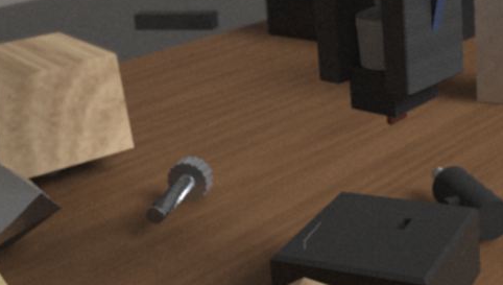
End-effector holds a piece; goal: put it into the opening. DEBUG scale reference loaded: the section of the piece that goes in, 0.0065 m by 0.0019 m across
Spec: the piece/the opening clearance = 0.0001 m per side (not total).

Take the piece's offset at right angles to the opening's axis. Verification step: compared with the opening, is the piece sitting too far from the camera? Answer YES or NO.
NO
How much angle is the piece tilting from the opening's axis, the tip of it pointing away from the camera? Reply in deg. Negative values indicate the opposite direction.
2
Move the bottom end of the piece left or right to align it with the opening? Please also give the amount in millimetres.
right, 1 mm
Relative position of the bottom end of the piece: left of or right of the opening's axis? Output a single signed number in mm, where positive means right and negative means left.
-1
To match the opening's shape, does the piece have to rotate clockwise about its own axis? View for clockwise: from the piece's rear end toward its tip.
no
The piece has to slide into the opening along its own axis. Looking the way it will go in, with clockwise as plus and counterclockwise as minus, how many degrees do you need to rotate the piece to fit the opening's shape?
-16°
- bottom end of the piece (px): [396, 120]
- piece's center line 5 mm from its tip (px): [394, 101]
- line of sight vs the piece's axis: 69°
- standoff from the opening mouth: 28 mm
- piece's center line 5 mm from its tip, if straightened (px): [395, 101]
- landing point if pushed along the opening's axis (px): [401, 226]
